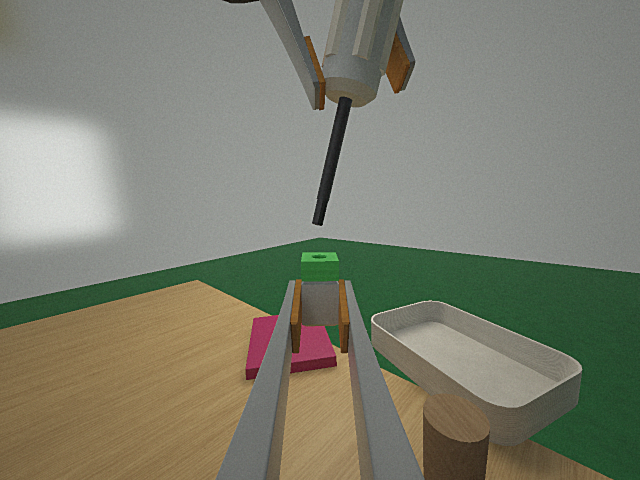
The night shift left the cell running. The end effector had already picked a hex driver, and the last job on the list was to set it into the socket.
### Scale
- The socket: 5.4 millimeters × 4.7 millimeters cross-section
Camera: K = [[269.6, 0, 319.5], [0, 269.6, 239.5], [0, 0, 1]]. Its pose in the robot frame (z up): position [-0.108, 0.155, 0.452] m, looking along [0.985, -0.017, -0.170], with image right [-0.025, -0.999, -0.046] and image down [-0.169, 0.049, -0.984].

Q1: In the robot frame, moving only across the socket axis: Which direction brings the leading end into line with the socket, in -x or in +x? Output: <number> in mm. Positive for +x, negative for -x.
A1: -13

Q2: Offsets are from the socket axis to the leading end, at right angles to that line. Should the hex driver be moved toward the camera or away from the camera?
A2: toward the camera

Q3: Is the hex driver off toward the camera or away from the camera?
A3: away from the camera

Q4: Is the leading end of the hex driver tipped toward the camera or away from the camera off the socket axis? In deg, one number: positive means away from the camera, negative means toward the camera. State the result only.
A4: 1

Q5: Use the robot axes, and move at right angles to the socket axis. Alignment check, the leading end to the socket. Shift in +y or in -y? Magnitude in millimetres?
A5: -y, 1 mm

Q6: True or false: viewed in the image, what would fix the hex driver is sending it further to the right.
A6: True

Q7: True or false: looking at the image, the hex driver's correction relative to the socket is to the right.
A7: True

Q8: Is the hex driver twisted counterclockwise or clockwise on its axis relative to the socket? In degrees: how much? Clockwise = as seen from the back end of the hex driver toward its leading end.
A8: Hard to tell from this view: probably between 7° clockwise and 31° counterclockwise. I'd look again from closer, or from another side.

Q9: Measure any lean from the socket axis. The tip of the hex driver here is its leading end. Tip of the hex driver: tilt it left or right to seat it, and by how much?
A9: Right by 13°

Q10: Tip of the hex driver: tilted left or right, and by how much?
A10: Left by 13°

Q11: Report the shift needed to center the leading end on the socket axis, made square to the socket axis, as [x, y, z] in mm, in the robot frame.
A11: [-13.3, -0.6, 0.0]

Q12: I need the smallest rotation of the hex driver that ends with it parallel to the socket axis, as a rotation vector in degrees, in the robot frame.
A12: [-13, 1, 0]

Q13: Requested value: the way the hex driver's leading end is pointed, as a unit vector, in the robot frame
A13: [0.02, 0.27, -0.96]

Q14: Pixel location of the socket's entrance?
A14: (319, 256)

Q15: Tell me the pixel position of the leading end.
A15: (317, 224)

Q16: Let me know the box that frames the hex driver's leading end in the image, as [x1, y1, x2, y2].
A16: [311, 223, 322, 226]

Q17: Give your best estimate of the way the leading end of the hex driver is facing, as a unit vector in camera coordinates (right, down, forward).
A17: [-0.22, 0.96, 0.17]

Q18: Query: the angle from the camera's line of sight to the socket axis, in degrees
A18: 77°

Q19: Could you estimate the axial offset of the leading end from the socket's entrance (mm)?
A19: 10 mm

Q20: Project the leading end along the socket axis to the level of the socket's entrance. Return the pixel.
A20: (317, 249)

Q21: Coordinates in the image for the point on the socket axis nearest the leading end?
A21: (319, 228)

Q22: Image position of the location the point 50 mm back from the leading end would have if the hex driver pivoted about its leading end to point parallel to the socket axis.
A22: (315, 90)
